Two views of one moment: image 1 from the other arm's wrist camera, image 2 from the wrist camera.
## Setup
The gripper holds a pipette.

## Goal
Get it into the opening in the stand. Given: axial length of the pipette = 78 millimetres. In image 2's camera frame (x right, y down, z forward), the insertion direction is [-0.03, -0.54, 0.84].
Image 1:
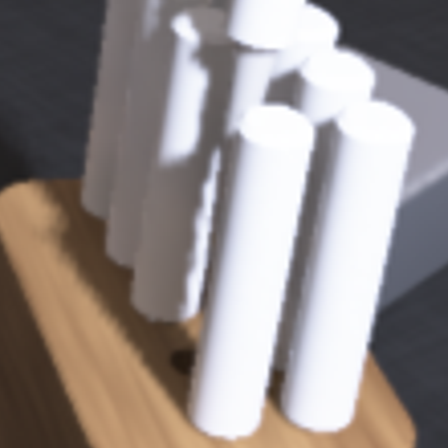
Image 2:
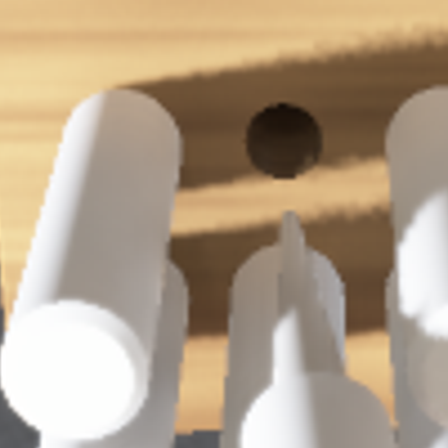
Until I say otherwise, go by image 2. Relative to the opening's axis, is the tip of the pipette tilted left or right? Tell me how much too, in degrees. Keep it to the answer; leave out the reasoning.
Left, 3.6°
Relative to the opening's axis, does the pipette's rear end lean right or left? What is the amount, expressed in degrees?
Right, 3.6°
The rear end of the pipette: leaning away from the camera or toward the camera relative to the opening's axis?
Away
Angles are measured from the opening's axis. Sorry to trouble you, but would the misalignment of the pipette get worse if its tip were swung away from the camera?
No
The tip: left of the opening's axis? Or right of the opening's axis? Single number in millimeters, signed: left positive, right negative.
-0.5
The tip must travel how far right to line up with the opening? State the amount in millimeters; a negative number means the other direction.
-0.5
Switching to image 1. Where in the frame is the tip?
(209, 259)
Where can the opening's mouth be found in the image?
(191, 362)
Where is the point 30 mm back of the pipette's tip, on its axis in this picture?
(253, 56)
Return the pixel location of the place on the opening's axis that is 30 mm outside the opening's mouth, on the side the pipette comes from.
(223, 175)
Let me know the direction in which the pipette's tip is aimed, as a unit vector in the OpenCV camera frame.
[-0.14, 0.89, 0.43]
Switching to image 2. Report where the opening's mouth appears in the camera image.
(284, 142)
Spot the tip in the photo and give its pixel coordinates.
(289, 216)
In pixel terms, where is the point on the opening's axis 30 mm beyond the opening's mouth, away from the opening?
(280, 281)
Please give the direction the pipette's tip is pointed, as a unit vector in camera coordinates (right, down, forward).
[-0.09, -0.60, 0.79]
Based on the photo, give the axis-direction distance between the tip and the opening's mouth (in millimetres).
16.5 mm
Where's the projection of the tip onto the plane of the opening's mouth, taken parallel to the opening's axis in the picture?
(290, 144)
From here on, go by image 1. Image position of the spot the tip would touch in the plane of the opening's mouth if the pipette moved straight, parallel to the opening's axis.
(192, 360)
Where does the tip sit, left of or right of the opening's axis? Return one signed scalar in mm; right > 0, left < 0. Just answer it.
0.0
